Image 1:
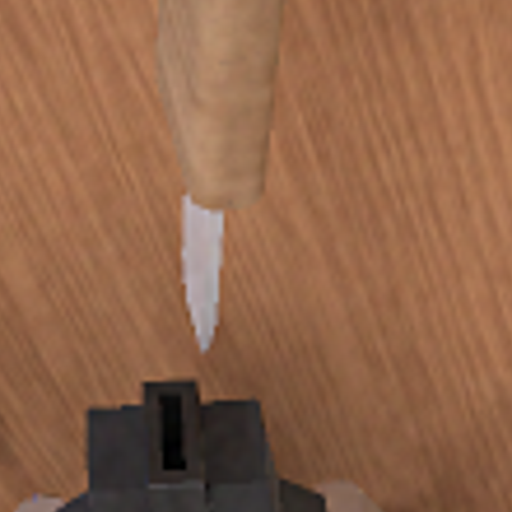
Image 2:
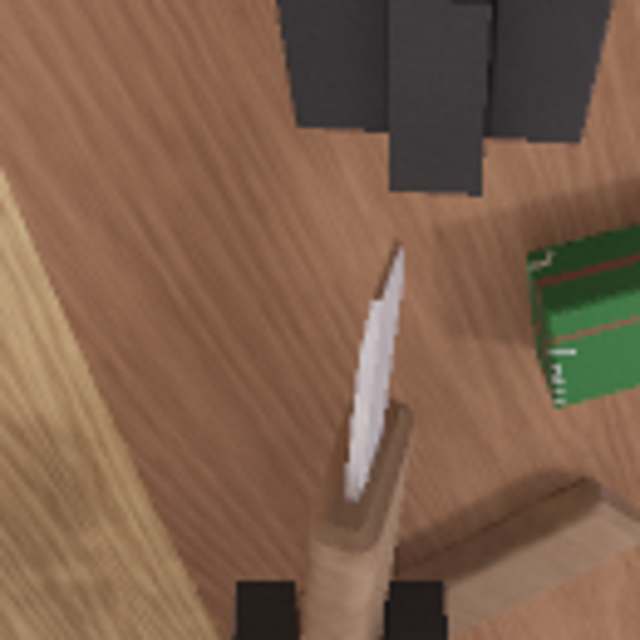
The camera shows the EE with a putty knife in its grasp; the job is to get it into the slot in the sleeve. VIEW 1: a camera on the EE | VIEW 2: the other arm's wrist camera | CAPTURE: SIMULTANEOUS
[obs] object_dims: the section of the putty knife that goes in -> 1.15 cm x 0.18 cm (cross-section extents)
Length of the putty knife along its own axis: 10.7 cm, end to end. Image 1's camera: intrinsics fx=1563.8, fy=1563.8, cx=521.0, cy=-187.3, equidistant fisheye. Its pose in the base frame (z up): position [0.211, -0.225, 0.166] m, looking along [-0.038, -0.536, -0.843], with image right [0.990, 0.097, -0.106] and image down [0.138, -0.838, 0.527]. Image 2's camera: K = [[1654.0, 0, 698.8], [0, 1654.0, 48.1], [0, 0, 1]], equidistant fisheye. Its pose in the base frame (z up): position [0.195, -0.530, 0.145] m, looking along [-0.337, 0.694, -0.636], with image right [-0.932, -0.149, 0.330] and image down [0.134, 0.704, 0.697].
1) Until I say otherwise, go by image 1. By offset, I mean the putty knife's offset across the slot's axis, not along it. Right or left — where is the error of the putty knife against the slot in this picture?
Right

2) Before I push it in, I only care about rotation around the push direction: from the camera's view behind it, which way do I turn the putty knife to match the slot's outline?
Clockwise

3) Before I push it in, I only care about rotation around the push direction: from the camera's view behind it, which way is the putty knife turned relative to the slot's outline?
Counterclockwise

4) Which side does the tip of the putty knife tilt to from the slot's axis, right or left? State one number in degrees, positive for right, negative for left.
-5

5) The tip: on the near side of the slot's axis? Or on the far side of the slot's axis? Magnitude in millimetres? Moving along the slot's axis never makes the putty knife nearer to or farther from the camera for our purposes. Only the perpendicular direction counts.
2.0 mm to the far side
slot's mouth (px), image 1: (172, 431)
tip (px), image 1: (197, 324)
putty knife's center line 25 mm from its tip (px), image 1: (203, 205)
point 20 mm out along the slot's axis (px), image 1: (159, 355)
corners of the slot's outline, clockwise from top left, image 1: (158, 394), (181, 392), (185, 469), (162, 470)
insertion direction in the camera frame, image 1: [-0.09, 0.80, 0.59]
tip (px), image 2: (387, 269)
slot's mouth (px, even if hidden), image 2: (441, 127)
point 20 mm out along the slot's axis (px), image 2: (437, 266)
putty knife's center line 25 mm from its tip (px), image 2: (370, 407)
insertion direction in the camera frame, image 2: [0.13, -0.75, -0.65]
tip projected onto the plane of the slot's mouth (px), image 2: (386, 106)
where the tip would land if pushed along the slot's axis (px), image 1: (208, 415)

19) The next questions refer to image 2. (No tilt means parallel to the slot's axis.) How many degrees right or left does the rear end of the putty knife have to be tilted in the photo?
5° right.

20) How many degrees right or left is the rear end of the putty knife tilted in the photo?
5° left.
